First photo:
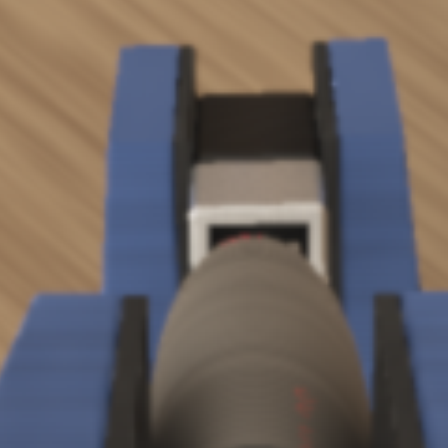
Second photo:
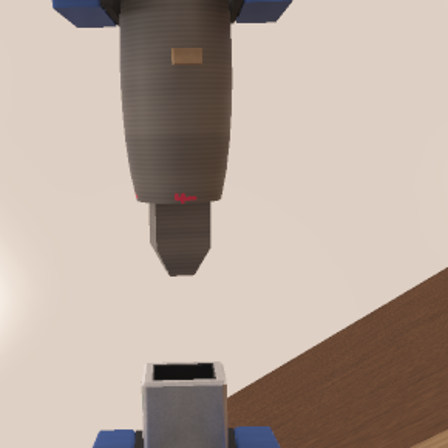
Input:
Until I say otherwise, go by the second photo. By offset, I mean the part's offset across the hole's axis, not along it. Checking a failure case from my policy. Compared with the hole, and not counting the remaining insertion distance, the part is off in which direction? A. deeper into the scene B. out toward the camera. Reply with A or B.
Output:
A
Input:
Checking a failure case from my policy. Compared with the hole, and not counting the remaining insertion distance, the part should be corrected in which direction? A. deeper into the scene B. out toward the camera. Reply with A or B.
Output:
B
